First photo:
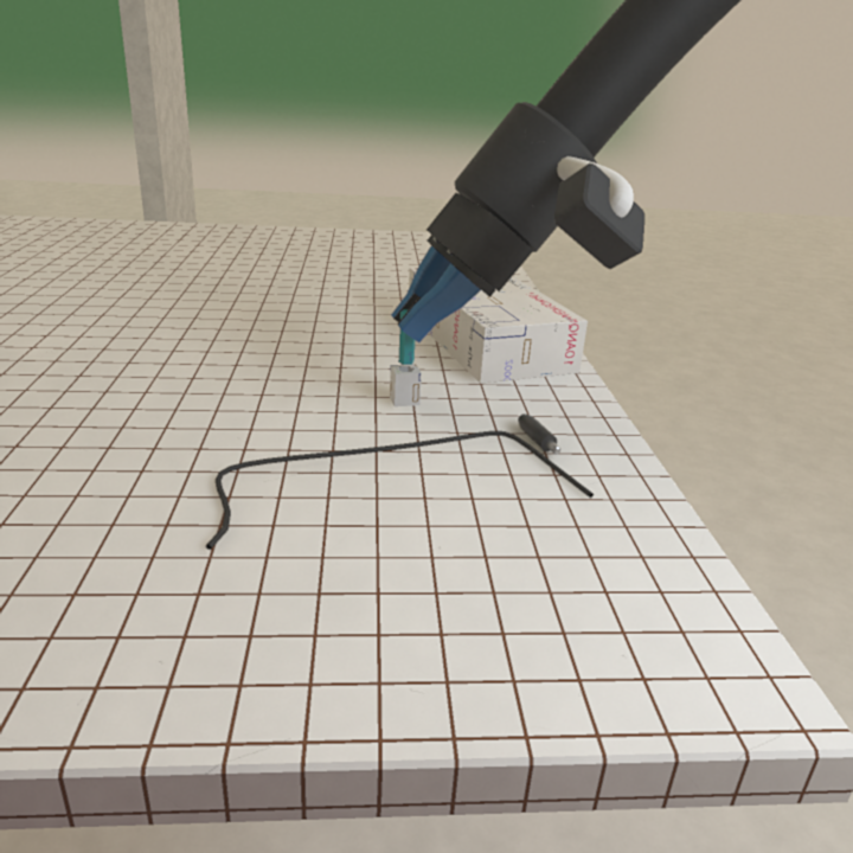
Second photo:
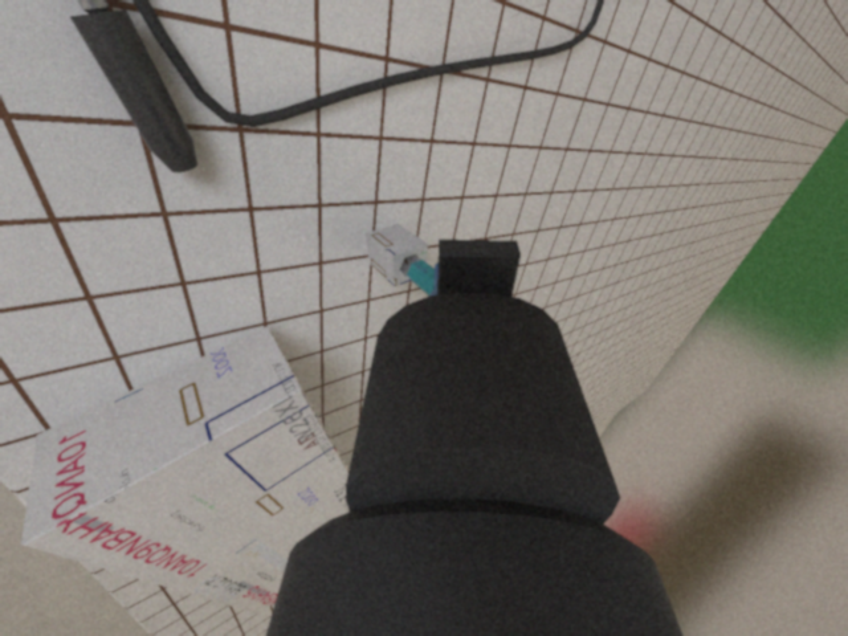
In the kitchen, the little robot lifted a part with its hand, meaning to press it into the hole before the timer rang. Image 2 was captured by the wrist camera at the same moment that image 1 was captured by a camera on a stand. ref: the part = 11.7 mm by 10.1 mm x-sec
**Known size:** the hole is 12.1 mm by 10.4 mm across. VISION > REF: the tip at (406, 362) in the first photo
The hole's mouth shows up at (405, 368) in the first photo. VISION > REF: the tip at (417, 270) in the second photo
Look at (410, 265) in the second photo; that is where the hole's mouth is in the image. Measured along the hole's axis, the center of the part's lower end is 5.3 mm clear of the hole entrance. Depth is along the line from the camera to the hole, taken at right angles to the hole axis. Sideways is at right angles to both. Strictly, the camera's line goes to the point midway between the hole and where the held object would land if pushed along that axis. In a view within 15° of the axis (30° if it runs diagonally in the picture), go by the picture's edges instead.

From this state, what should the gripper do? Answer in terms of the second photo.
It's lined up and straight, so slide it straight in.

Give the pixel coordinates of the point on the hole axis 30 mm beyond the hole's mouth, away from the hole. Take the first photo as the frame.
(407, 328)

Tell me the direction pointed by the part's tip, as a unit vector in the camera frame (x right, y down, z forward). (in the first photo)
[-0.06, 0.90, 0.44]

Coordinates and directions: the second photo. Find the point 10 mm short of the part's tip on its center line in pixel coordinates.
(429, 281)

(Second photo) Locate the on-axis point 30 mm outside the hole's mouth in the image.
(450, 297)

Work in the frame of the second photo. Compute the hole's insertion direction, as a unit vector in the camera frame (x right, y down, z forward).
[-0.58, -0.54, 0.62]

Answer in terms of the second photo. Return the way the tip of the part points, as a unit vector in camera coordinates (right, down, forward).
[-0.57, -0.54, 0.62]

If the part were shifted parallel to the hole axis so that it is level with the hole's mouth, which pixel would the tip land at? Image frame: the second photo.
(410, 265)

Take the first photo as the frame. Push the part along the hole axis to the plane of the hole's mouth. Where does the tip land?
(405, 368)

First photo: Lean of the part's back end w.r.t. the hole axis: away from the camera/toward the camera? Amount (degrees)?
0 deg
